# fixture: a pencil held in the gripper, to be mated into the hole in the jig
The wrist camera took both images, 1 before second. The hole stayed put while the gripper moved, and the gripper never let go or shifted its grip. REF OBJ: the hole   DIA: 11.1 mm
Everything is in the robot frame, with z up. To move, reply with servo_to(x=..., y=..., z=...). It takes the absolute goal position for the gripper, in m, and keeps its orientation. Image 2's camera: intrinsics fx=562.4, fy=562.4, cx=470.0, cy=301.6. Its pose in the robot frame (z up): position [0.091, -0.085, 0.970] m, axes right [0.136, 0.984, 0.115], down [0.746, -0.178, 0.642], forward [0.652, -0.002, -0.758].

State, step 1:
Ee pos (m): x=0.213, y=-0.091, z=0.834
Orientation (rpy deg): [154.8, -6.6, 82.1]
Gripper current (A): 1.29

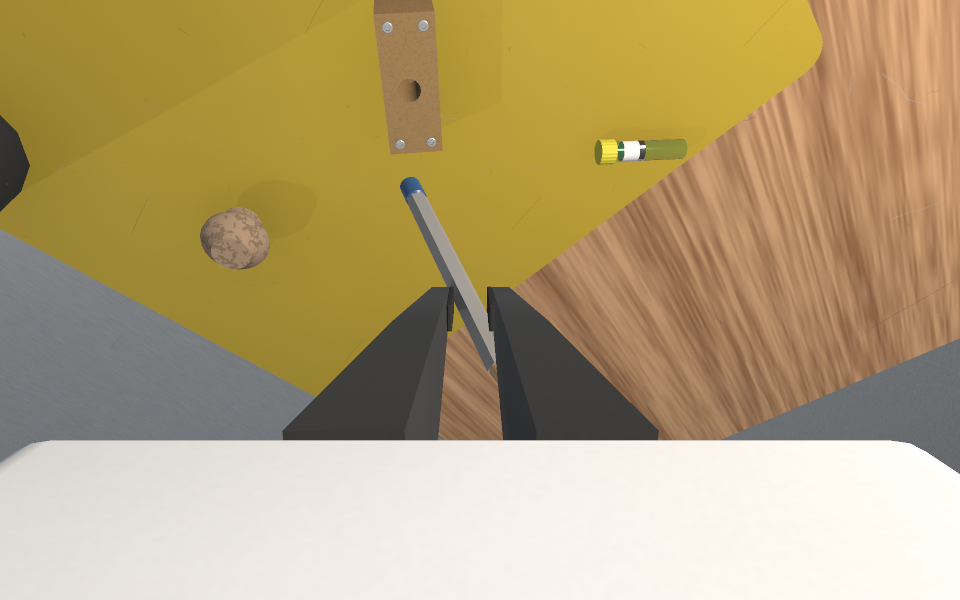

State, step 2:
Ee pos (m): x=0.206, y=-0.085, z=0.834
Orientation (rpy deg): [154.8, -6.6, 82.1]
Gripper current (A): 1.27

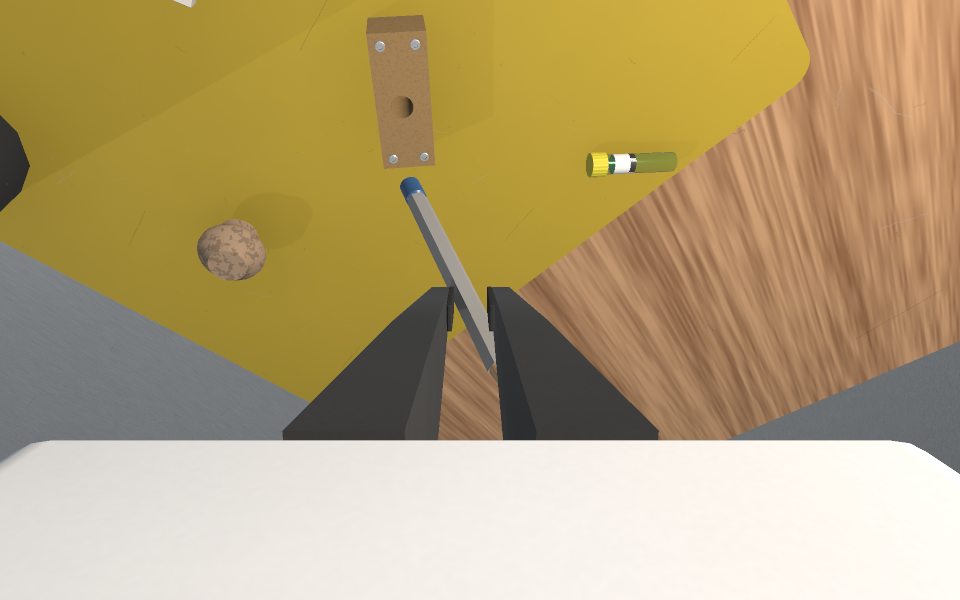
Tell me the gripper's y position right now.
-0.085 m
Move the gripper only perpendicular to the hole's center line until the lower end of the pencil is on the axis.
servo_to(x=0.203, y=-0.086, z=0.834)
